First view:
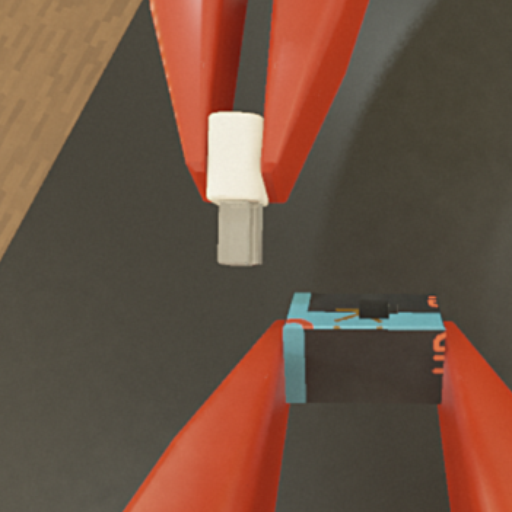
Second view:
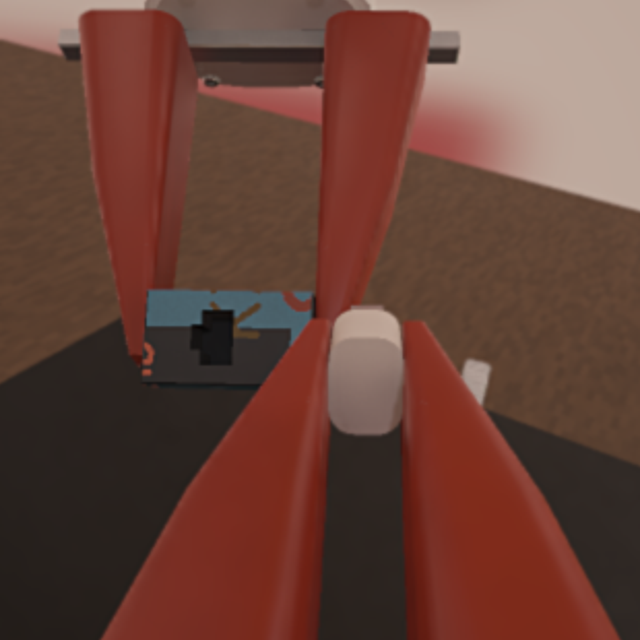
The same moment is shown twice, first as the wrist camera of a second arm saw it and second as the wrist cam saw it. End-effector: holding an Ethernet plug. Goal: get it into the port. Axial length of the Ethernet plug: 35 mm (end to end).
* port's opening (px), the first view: [373, 309]
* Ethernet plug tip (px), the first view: [237, 264]
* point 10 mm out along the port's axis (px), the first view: [374, 271]
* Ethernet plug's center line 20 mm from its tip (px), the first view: [238, 182]
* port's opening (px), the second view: [216, 337]
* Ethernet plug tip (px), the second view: [366, 332]
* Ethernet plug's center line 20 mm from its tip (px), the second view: [366, 360]
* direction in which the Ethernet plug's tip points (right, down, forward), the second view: [0.04, -0.14, 0.99]
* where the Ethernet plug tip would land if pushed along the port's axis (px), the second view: [366, 338]
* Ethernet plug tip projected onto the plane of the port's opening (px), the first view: [240, 308]

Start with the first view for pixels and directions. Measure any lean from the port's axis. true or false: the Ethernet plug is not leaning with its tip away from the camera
true

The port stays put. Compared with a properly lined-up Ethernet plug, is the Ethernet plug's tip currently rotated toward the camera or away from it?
The tip is rotated 21° toward the camera.

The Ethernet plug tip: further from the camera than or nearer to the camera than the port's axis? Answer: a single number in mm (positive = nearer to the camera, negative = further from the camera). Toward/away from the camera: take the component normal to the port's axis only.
-2.9

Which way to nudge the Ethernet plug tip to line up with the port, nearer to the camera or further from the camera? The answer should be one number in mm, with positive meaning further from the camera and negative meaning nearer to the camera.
-2.9

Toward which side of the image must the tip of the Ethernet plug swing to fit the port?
Right

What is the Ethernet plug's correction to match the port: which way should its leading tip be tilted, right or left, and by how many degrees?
Right, 2 degrees

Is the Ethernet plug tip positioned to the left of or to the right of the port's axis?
left

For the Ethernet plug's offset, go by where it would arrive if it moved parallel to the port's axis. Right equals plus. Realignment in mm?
33.2 mm

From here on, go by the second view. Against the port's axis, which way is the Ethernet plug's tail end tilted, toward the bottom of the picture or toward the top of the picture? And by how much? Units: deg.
down, 21 deg

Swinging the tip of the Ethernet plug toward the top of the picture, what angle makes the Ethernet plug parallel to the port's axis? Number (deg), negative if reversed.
-21
